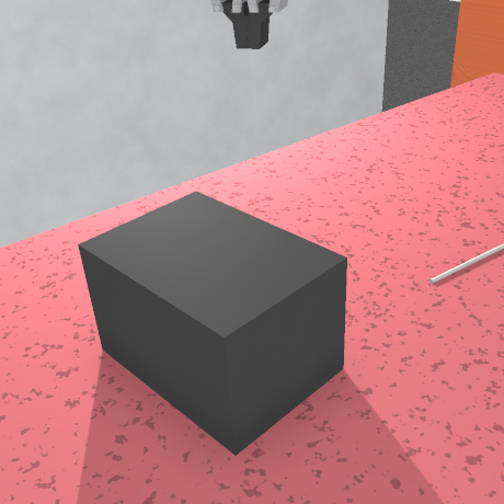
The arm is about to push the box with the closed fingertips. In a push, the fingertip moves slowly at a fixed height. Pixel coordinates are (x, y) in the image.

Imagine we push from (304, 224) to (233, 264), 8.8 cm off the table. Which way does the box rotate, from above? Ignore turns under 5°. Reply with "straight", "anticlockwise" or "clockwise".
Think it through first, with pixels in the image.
In the image, it goes mostly left.
The center of mass is at (213, 308). Projected to the push's height, it's at (208, 256).
The push's line passes below the center of mass.
Pushing left, below the center of mass, turns it clockwise.
Answer: clockwise
